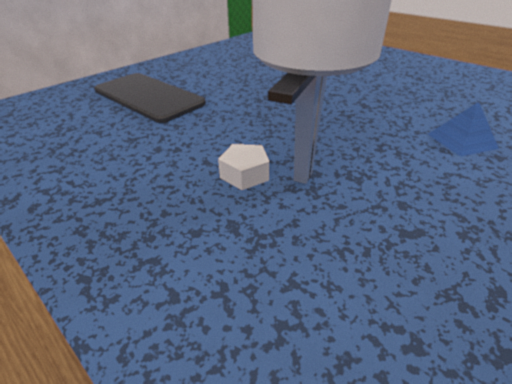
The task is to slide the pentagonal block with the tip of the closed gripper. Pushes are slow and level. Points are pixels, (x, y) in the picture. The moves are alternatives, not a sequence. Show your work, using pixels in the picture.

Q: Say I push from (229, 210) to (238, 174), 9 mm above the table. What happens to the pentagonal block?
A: Center of mass: (245, 165)
Looking along the push, its line passes 4 mm left of the center of mass.
That leaves almost no lever to turn it.
Answer: It slides along with almost no turn.

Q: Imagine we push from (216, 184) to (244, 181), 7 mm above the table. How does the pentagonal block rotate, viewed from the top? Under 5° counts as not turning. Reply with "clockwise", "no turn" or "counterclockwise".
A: Center of mass: (245, 165)
Looking along the push, its line passes 19 mm right of the center of mass.
Pushing on the right turns it counterclockwise.
Answer: counterclockwise
